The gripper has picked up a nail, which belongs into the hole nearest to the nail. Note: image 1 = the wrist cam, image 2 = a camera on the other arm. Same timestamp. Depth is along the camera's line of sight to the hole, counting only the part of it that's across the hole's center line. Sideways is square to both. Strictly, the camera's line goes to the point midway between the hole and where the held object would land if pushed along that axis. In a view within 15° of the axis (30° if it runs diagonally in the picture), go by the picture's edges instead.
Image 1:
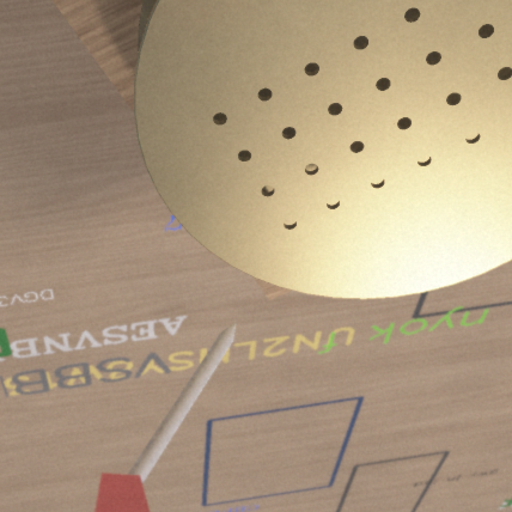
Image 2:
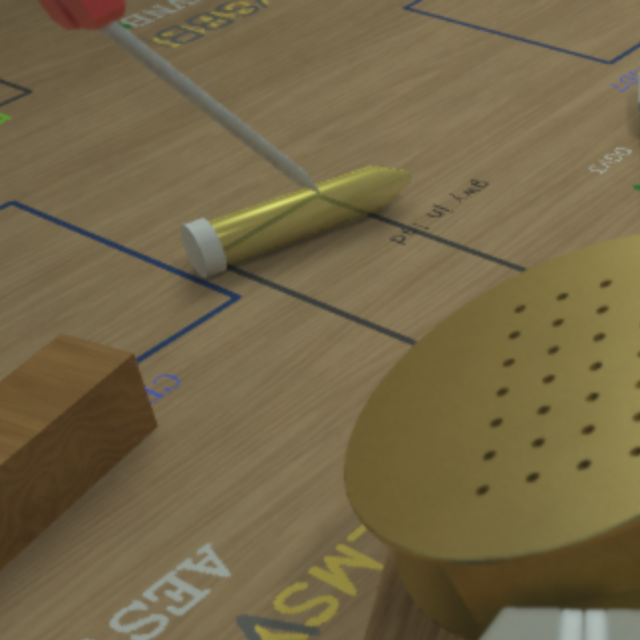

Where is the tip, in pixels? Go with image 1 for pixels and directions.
(235, 323)
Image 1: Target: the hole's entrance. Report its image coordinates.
(220, 118)
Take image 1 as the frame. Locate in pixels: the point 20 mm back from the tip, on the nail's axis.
(181, 407)
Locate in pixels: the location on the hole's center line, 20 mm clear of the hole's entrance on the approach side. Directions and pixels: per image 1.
(222, 172)
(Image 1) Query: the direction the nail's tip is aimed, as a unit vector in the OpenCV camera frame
[0.46, -0.58, 0.67]
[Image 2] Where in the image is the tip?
(318, 191)
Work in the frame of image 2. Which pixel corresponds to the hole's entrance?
(482, 490)
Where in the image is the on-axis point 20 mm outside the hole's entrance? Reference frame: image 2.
(435, 407)
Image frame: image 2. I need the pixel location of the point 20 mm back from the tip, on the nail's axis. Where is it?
(215, 110)
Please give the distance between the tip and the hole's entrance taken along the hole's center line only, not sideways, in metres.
0.0625 m
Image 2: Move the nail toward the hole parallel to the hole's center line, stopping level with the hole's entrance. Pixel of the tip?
(485, 487)
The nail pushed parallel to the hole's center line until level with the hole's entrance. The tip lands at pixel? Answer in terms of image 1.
(223, 119)
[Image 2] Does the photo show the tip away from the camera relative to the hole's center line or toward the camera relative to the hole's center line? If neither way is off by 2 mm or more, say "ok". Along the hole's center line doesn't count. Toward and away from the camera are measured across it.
ok
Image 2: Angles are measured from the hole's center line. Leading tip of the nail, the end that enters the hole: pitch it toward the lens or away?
Toward the lens
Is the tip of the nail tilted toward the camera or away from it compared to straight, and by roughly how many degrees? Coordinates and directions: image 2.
Away from the camera, 13°
